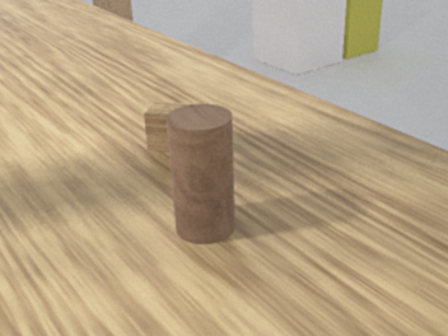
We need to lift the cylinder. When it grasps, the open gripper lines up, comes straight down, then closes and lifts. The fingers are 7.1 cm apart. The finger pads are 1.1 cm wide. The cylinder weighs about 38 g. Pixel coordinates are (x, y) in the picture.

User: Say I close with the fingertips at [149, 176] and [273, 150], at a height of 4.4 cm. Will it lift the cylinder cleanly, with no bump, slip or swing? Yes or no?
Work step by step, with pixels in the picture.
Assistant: Way in: clear.
The fingers overlap it by 2.5 cm from their tips.
Width at the pads: 3.3 cm
Once gripped, the pads press on it about 5° from head-on.
Weight: about 38 g
Center of mass: [202, 174], 0.6 cm horizontally from the middle of where it's gripped
The pads can hold that.
Answer: Yes
